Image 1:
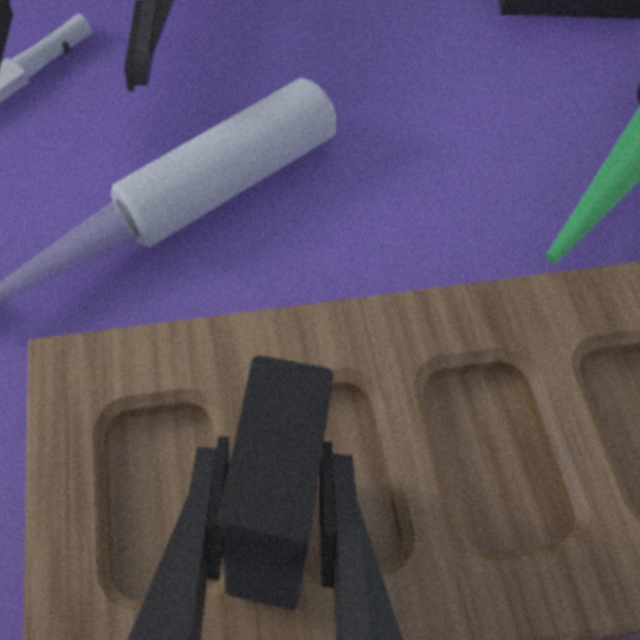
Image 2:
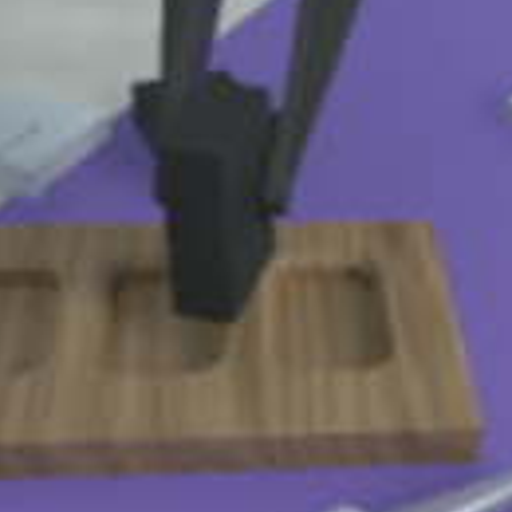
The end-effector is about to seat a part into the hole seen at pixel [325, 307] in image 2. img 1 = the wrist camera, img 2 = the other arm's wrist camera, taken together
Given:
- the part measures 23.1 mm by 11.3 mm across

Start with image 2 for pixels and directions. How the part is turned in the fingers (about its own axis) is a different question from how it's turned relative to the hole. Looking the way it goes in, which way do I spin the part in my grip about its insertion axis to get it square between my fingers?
Counterclockwise
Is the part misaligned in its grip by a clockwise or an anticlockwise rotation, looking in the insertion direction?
Clockwise
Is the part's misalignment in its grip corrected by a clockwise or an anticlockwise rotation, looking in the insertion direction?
Anticlockwise
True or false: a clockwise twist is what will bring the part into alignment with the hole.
False
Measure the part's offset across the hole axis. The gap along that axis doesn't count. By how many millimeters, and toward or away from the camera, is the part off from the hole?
7 mm away from the camera.
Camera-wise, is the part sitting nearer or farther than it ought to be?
farther
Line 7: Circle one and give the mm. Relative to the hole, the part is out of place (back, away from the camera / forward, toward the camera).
Back, away from the camera, 7 mm
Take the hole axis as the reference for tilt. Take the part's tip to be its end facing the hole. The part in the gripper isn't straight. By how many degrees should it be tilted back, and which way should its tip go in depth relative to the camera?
2°, tip toward the camera
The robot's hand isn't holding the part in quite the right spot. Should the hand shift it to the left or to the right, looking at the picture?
It should shift it to the right.
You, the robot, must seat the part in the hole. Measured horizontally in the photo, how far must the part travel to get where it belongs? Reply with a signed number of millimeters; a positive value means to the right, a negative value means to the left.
+17 mm
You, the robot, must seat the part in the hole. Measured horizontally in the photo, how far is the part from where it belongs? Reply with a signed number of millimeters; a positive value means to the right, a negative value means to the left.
-17 mm
